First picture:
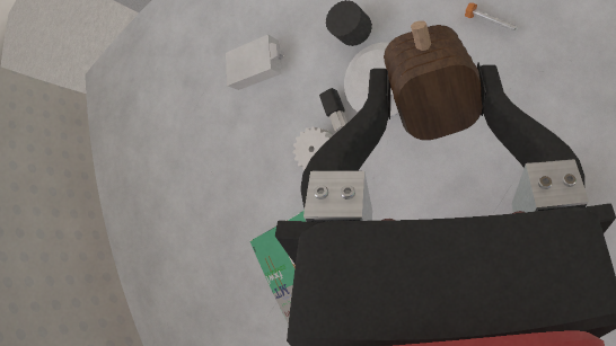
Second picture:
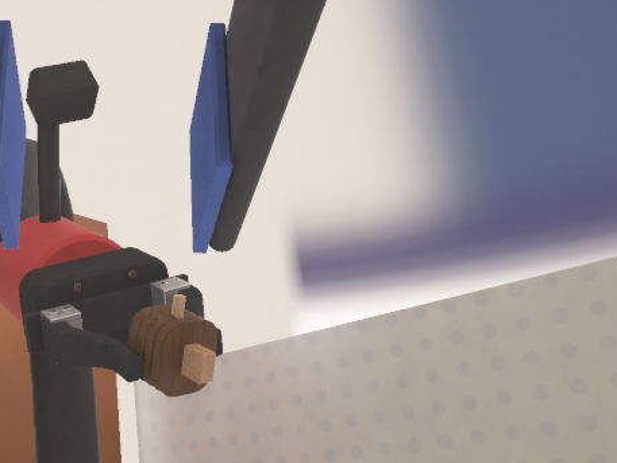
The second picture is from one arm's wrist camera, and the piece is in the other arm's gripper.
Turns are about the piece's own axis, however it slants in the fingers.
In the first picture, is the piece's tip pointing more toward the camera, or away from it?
Away
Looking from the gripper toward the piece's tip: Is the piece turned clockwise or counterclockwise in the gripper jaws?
Counterclockwise
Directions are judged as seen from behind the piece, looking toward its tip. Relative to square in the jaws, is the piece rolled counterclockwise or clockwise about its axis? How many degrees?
Counterclockwise, 11.3 degrees
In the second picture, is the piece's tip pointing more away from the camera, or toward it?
Toward
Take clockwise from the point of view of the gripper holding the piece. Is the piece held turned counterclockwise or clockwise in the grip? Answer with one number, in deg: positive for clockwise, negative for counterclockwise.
-11.3
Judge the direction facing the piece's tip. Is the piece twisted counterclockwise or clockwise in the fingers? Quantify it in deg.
Clockwise, 11.3 degrees
